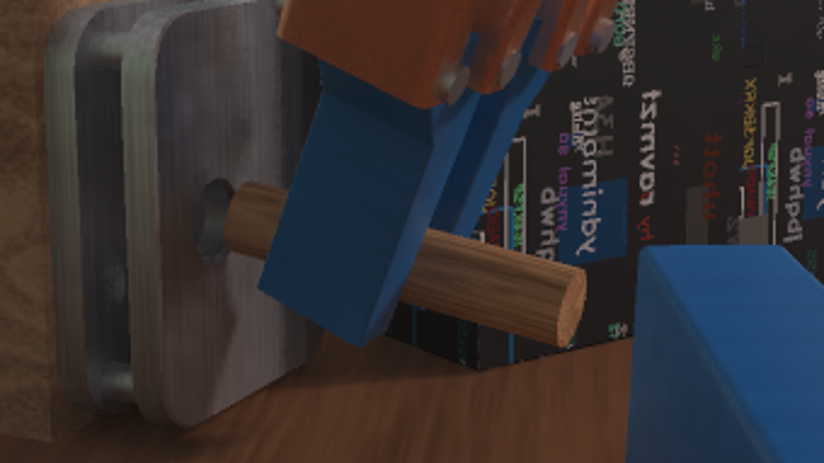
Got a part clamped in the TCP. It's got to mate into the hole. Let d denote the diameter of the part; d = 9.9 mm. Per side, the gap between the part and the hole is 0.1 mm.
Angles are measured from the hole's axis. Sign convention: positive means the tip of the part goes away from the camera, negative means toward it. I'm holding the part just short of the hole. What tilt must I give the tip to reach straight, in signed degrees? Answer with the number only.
2.8
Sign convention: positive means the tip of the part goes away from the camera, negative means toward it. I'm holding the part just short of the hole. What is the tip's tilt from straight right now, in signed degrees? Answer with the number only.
-2.8
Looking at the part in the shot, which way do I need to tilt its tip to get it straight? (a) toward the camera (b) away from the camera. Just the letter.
b
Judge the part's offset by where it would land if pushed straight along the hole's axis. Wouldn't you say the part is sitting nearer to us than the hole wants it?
No
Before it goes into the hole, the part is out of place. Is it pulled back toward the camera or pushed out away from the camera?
Pushed out
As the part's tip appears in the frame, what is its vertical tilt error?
Tip tilted up
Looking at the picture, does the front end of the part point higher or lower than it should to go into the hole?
higher
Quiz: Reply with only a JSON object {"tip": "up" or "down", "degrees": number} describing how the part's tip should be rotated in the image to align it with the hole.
{"tip": "down", "degrees": 8.7}
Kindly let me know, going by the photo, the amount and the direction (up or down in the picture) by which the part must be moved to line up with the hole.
Down, 1.0 mm
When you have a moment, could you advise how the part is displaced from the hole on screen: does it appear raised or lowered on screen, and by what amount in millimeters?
Raised, 1.0 mm
